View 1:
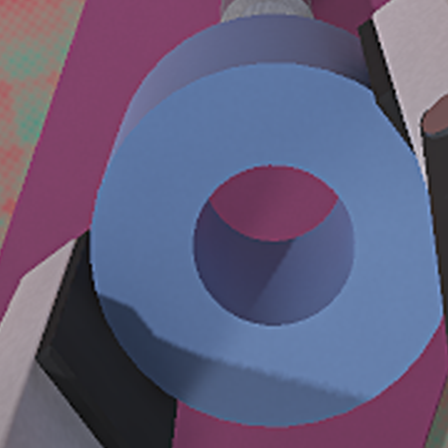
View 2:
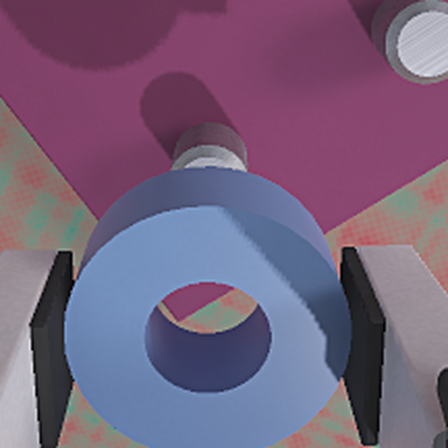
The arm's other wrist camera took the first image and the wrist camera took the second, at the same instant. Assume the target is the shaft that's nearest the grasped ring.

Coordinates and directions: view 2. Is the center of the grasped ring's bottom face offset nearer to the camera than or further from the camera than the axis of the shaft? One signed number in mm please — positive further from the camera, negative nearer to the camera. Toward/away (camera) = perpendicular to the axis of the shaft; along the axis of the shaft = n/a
-1

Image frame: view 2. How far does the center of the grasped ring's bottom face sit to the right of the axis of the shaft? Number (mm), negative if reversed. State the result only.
+1

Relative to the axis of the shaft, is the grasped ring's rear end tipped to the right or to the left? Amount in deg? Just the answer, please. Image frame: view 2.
right, 2°
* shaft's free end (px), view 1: (268, 39)
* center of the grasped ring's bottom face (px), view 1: (273, 171)
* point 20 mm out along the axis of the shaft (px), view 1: (271, 88)
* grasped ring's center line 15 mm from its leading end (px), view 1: (274, 243)
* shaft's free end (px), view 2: (208, 186)
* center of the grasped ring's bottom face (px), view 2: (207, 284)
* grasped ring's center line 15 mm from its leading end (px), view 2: (207, 337)
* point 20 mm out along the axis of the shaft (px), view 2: (205, 226)
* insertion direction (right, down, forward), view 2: [0.03, -0.28, 0.96]
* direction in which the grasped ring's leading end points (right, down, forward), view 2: [0.00, -0.29, 0.96]
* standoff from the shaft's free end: 42 mm
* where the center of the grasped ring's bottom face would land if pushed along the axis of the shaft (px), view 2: (212, 184)
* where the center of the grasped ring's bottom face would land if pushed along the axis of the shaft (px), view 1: (265, 44)
